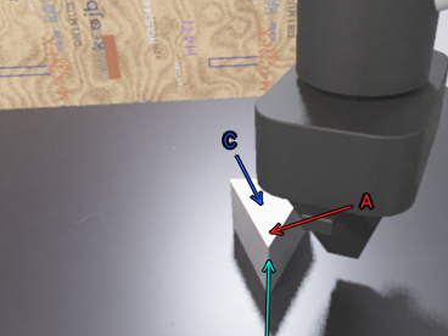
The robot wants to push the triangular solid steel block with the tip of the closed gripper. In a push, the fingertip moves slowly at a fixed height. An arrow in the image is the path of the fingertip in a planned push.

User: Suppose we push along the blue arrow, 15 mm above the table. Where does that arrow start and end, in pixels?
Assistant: From (236, 156) to (260, 203)

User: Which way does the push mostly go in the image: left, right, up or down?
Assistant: down

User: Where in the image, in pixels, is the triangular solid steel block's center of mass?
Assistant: (269, 223)

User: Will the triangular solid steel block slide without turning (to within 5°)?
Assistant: Yes
